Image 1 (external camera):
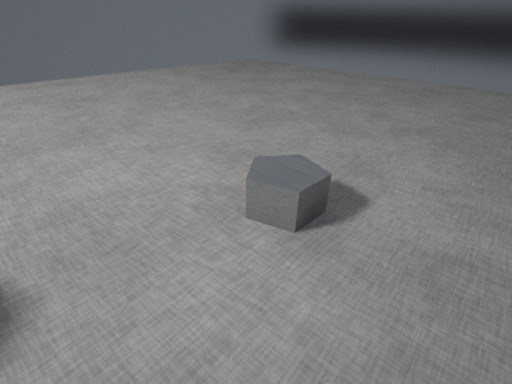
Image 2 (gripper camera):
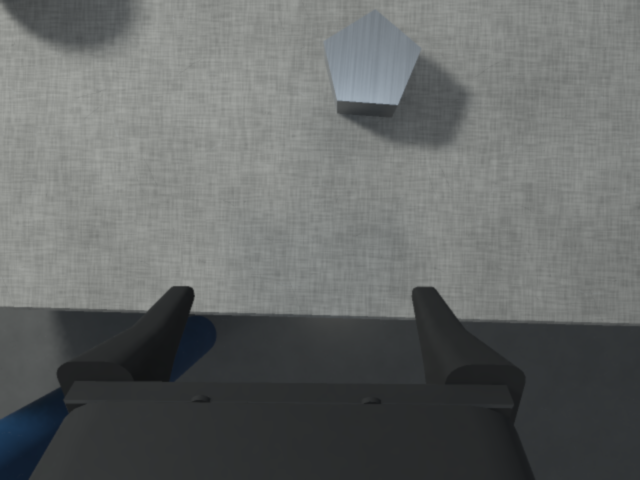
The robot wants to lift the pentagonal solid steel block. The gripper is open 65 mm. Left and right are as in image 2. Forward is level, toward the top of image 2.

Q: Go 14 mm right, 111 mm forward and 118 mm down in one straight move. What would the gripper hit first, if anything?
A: Nothing
